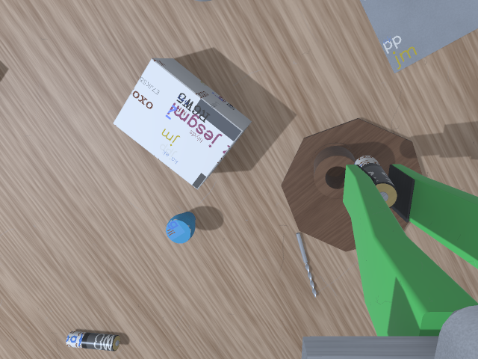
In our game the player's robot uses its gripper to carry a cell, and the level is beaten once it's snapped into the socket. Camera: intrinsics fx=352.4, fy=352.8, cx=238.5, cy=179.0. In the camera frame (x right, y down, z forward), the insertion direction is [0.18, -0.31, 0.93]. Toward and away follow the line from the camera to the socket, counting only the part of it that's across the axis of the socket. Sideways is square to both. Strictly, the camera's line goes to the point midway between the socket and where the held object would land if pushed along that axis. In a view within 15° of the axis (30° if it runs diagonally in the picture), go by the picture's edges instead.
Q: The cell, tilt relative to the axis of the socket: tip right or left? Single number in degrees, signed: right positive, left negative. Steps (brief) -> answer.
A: Tip at x=366, y=166
30 mm back along its center line: x=374, y=182
If it were straight, that would be at x=374, y=182
The difference has a component of 0.0 px left
At about 2.03 px/mm, that's 0.0 / 2.03 = 0.0 mm
Its back end leans asin(0.0 / 30) = 0° that way
So: 0
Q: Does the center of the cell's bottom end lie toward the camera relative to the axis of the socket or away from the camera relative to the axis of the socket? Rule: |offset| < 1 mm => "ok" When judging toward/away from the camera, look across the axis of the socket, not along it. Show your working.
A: Tip at x=366, y=166, socket at x=337, y=177
Gap along the axis ≈ 7.6 mm
Pushed straight in, it lands at x=364, y=163
Its miss has a component of 4.5 px toward the camera
Scale that way ≈ 1.52 px/mm
Offset = 4.5 / 1.52 = 3.0 mm
So: toward
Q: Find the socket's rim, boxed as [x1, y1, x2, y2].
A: [325, 166, 349, 189]
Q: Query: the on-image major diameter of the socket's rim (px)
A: 25 px
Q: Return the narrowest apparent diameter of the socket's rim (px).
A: 23 px
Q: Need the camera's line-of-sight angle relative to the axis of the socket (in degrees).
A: 18°
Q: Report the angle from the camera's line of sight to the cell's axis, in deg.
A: 18°
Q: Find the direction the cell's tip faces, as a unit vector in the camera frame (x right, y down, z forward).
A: [0.18, -0.31, 0.93]
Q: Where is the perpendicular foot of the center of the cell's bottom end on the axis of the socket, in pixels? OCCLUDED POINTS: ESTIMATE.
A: x=338, y=181
